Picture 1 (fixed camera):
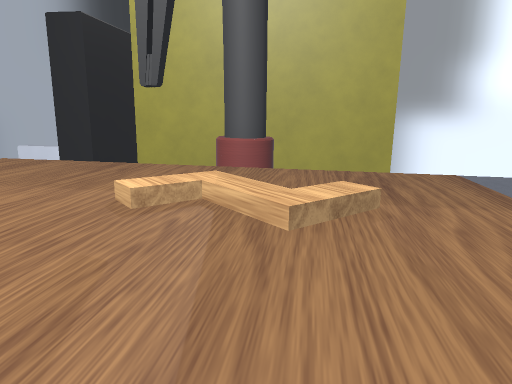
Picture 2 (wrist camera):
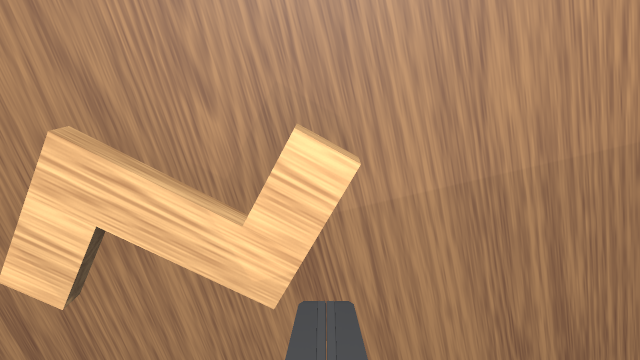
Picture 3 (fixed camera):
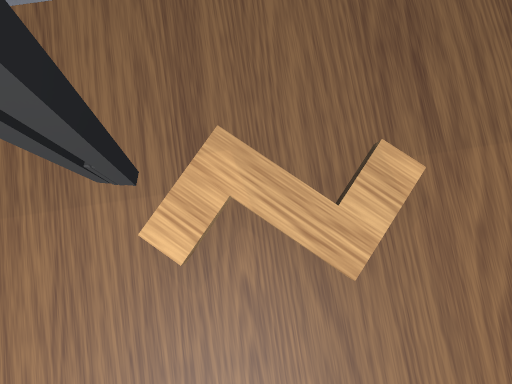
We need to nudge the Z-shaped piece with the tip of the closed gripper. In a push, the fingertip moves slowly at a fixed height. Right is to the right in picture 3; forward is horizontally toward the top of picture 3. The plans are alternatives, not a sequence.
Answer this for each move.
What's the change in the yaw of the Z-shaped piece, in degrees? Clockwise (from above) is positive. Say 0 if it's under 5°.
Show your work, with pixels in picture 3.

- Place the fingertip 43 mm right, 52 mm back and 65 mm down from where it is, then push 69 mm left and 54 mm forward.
Center of mass: (283, 201)
Path: (244, 289) to (127, 193)
Looking along the push, its line passes 53 mm left of the center of mass.
Pushing on the left turns it clockwise.
Answer: 31

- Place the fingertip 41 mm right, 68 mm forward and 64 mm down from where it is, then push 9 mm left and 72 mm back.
Center of mass: (283, 201)
Path: (241, 85) to (225, 204)
Looking along the push, its line passes 33 mm right of the center of mass.
Pushing on the right turns it counterclockwise.
Answer: -26

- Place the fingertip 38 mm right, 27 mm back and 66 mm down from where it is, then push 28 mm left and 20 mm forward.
Center of mass: (283, 201)
Path: (236, 245) to (188, 209)
Looking along the push, its line passes 36 mm left of the center of mass.
Pushing on the left turns it clockwise.
Answer: 11
